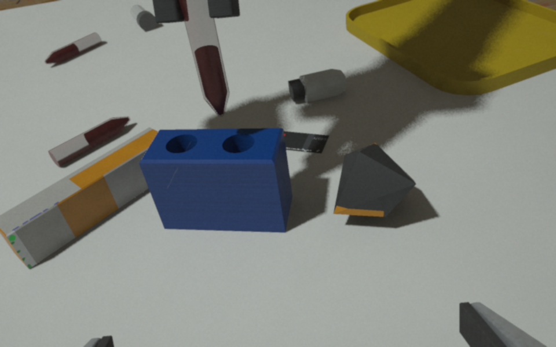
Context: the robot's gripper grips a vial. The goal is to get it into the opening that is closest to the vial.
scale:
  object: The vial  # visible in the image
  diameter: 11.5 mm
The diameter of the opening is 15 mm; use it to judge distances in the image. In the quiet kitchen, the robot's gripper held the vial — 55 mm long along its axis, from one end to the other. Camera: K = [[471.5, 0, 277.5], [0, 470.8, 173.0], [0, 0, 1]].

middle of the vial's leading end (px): (221, 115)
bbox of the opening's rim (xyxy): [222, 133, 254, 153]
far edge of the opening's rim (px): (236, 134)
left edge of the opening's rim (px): (222, 146)
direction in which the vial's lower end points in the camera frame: [0.12, 0.77, 0.63]
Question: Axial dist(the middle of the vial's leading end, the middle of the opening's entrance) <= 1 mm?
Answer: no
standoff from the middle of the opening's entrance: 12.3 mm
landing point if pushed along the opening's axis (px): (226, 137)
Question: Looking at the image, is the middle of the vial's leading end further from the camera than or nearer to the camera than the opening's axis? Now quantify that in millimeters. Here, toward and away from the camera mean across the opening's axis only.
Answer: 6.5 mm further
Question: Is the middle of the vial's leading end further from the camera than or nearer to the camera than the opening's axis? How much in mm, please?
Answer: 6.5 mm further
